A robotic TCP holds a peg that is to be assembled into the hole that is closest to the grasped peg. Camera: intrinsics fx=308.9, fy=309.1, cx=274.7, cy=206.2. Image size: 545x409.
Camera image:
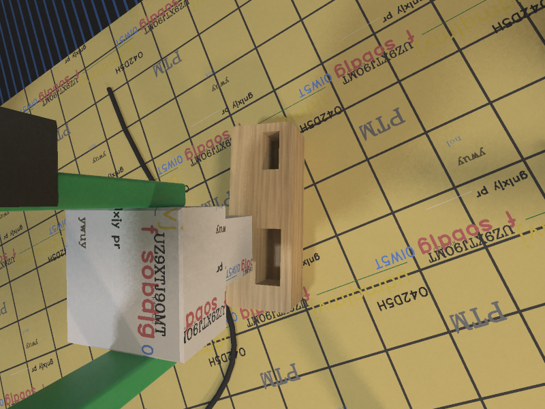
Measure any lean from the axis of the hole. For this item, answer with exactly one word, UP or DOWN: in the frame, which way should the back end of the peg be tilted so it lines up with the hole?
UP
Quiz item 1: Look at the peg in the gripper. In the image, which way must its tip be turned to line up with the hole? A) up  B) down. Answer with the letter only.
B
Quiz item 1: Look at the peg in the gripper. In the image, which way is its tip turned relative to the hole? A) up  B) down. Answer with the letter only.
A
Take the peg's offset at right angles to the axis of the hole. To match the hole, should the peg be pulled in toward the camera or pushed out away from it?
Pulled in
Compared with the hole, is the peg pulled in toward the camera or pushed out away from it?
Pushed out
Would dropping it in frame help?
Yes
